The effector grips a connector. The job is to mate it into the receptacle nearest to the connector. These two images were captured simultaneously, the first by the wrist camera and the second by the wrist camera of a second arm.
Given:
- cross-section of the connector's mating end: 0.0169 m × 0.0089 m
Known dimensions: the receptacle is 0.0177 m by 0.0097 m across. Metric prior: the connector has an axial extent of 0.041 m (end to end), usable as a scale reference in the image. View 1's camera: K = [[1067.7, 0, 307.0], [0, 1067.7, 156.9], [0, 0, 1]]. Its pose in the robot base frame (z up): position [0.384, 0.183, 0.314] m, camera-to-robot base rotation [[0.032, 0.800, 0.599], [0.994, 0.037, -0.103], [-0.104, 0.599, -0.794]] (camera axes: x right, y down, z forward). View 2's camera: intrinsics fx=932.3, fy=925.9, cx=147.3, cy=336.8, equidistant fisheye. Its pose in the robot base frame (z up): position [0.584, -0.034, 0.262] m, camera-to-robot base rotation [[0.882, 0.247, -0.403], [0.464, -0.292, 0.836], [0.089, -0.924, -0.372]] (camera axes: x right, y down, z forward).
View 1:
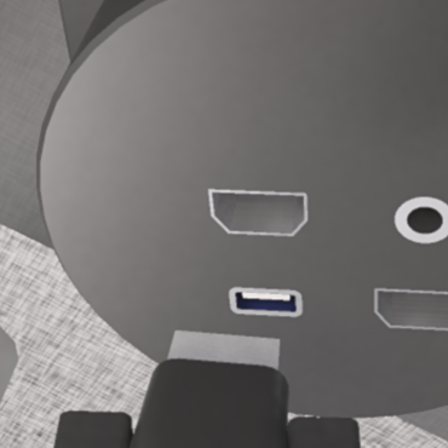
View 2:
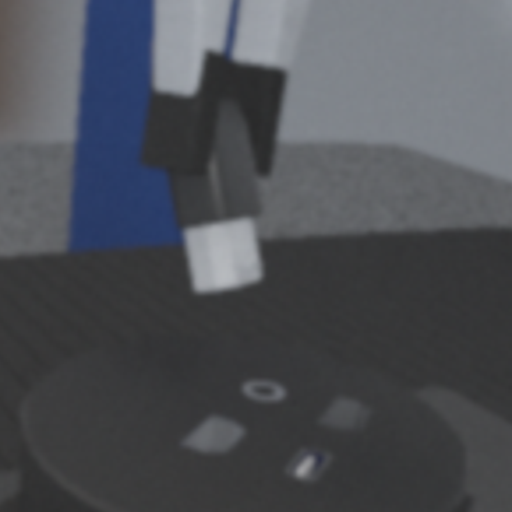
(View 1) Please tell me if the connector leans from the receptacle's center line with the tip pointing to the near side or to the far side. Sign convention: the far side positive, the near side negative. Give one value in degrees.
22
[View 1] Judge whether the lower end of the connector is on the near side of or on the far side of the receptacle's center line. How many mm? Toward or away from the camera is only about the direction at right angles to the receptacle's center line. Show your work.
View 1: tip at (225, 359), receptacle at (259, 213)
View 2: tip at (232, 284), receptacle at (216, 435)
Let g be the gap along the axis, d the offset away from view 1's camera, and s the offset to the right in view 1
s ≈ -0.2 mm
In view 1 it looks 24.3 mm out along the axis: 0.65 g + 0.76 d = 24.3
In view 2 it looks 34.3 mm out along the axis: 0.89 g - 0.25 d + 0.39 s = 34.3
Solving: g = 38.4 mm, d = -0.9 mm
=> near side, 0.9 mm
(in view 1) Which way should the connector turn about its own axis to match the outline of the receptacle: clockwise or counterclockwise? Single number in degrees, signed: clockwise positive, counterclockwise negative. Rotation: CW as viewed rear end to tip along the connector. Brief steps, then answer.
Across its tip, its midline runs from (174, 354) to (277, 363)
Matched to the receptacle, that would run from (174, 359) to (277, 358)
So it's rolled about 6° clockwise
=> -6
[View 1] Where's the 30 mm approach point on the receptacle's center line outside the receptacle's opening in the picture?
(234, 326)
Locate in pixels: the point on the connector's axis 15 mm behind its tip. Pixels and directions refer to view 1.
(218, 405)
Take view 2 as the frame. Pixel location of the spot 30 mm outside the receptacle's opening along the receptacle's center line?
(232, 320)
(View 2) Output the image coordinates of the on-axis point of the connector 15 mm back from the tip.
(220, 218)
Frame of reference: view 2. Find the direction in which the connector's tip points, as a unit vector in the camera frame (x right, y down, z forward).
[0.18, 0.98, 0.11]
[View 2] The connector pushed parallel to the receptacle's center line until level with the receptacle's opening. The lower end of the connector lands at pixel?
(212, 434)
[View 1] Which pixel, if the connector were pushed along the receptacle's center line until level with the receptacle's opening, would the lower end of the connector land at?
(258, 208)
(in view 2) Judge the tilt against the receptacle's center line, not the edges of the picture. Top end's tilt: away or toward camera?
away
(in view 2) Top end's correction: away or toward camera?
toward
